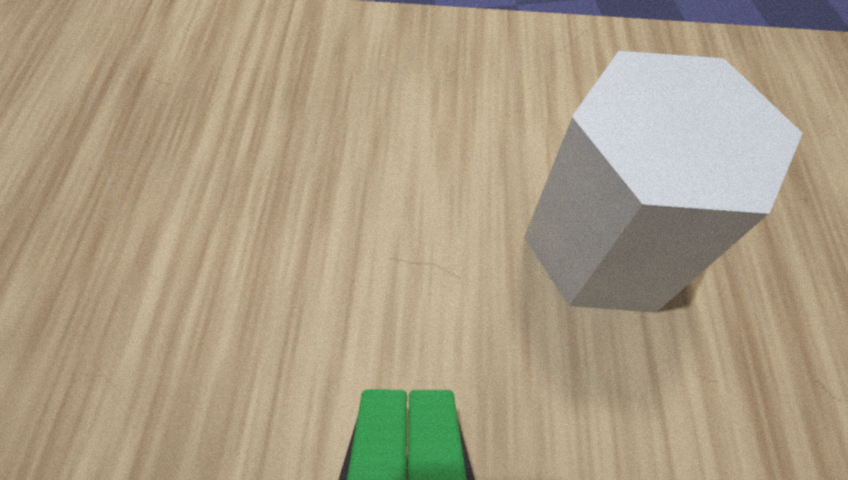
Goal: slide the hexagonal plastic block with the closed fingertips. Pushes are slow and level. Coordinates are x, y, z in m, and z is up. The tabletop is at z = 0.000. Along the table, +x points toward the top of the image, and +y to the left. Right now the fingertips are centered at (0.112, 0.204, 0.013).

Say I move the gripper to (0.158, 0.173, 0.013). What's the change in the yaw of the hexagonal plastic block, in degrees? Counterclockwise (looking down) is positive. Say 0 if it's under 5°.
-20
